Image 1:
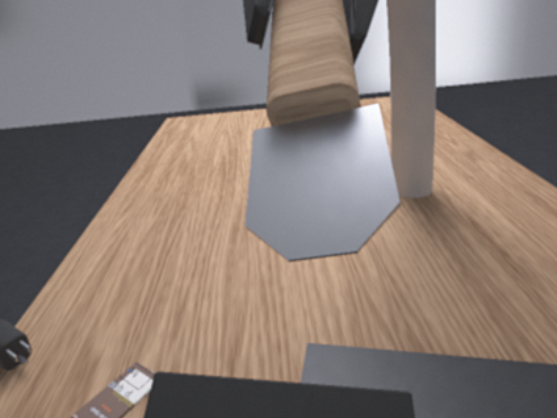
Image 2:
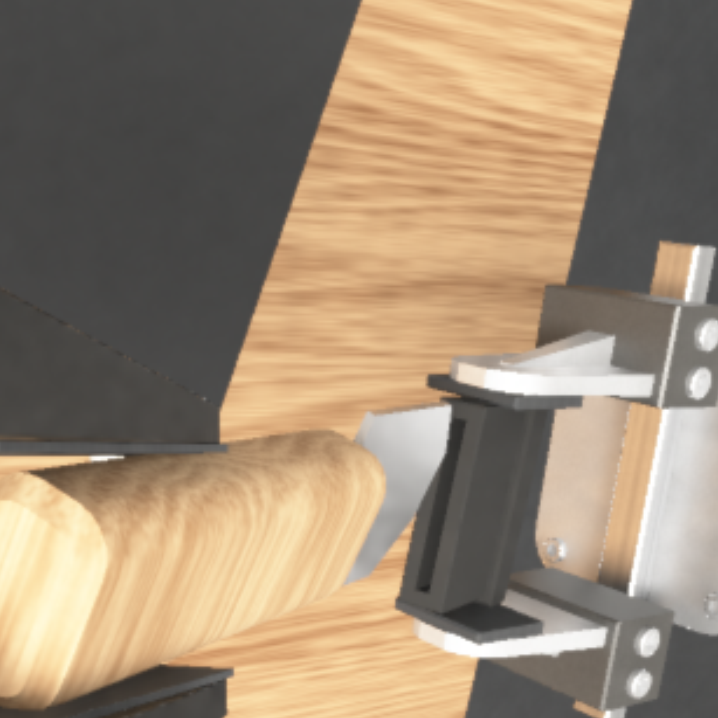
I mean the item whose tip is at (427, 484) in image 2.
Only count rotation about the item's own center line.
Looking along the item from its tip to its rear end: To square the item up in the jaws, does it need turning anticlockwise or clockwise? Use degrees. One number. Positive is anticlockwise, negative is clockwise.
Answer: -30
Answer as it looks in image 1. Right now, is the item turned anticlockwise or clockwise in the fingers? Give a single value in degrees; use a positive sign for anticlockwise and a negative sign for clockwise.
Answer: 30
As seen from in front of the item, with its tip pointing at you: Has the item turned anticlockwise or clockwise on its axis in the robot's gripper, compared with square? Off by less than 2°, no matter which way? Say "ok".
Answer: Anticlockwise
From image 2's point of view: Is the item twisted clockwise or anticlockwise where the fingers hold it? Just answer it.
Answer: Clockwise
